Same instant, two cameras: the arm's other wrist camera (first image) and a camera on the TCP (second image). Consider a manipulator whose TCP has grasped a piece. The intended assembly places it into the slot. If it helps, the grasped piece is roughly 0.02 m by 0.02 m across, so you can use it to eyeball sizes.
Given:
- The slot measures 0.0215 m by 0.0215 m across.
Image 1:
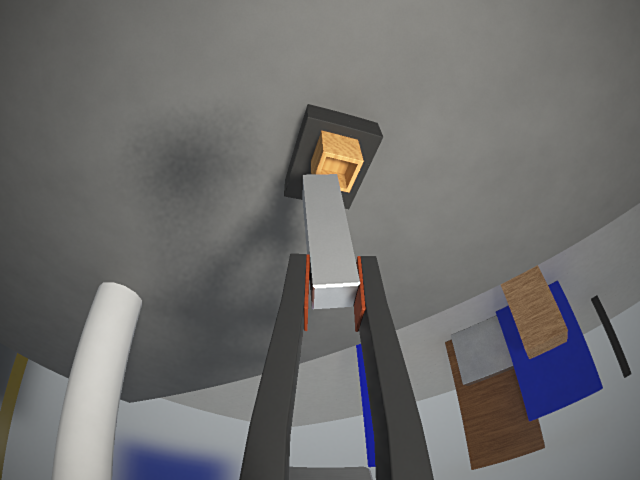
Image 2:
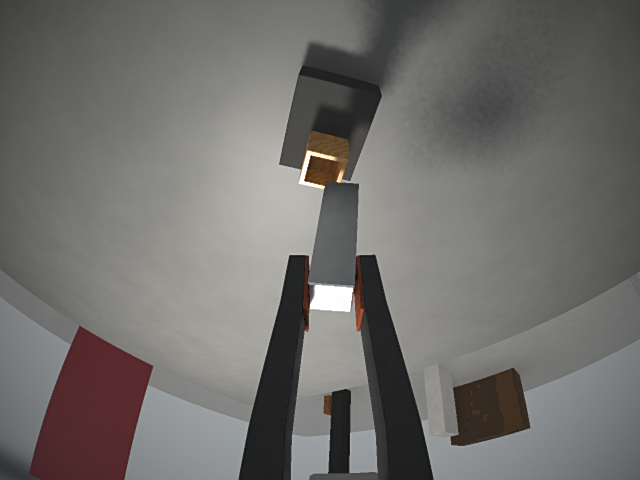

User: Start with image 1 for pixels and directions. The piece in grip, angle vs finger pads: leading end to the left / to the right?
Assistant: left

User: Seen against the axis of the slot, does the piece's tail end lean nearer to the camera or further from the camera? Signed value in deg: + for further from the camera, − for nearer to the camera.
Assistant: 1

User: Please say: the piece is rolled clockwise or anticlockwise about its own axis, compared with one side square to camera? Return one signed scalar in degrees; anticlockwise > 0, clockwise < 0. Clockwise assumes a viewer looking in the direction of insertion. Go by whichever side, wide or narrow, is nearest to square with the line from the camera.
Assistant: -9

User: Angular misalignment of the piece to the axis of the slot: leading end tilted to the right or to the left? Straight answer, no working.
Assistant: left

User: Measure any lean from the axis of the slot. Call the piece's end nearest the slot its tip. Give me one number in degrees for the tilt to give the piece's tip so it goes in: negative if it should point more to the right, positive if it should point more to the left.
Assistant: -3°

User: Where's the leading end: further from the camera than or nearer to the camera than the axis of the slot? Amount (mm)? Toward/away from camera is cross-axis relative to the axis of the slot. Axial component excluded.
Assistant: nearer, 5.3 mm

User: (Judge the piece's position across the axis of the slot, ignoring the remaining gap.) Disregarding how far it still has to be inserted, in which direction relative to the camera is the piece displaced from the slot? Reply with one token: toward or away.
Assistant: toward

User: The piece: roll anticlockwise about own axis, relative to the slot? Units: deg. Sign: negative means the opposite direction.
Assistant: 14

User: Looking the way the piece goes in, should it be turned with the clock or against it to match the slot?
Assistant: With it
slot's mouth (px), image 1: (337, 173)
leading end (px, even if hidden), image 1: (319, 186)
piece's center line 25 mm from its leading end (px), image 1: (323, 215)
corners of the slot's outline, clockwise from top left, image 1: (326, 156), (358, 164), (346, 189), (316, 182)
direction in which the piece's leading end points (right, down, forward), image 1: [-0.10, -0.73, 0.67]
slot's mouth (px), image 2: (322, 172)
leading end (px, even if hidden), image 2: (341, 195)
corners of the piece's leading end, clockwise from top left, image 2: (326, 181), (357, 183), (355, 207), (326, 205)
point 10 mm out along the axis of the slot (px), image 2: (322, 180)
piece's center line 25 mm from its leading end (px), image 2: (338, 221)
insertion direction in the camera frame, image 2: [0.05, -0.70, 0.72]
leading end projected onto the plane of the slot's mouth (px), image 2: (341, 177)
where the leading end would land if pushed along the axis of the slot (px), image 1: (318, 168)
